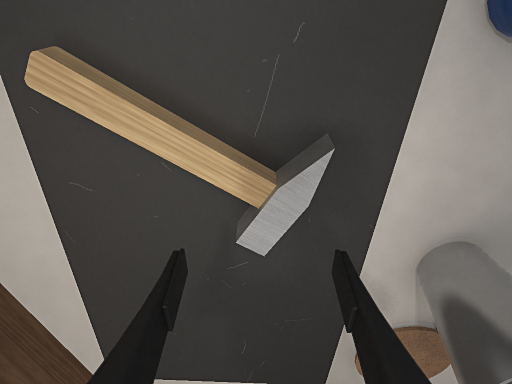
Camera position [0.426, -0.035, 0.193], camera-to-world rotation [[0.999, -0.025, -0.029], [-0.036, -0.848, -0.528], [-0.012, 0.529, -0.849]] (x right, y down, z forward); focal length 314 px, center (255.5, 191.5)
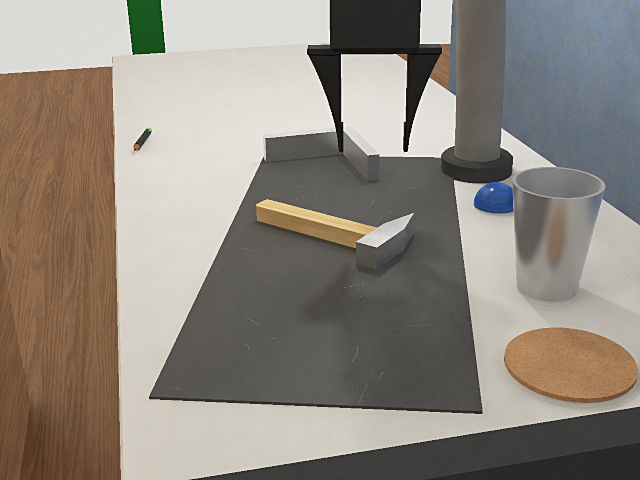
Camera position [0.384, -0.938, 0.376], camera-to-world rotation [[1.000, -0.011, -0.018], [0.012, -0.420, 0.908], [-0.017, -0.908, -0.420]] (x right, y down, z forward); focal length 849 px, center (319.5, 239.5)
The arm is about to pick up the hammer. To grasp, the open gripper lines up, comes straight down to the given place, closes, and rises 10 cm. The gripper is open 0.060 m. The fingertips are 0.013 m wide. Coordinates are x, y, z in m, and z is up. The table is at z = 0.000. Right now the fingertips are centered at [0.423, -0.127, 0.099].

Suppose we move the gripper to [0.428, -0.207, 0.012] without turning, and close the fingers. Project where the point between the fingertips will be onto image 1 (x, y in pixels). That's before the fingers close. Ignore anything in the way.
[269, 255]

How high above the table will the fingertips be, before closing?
0.012 m

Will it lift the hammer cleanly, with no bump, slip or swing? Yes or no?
No

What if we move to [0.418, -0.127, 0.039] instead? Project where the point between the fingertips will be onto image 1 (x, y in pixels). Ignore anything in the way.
[251, 186]

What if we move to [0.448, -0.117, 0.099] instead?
[322, 239]

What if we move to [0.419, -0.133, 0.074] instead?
[251, 233]

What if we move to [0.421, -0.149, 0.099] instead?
[255, 296]

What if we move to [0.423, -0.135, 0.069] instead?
[260, 230]

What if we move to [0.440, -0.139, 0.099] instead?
[301, 280]

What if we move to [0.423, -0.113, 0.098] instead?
[258, 233]
